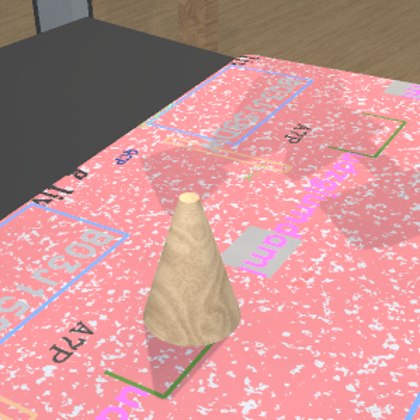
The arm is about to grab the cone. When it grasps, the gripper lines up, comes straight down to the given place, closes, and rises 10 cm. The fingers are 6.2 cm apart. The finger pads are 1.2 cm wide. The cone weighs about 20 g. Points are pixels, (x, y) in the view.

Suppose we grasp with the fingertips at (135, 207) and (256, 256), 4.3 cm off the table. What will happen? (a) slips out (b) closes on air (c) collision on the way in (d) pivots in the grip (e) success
e
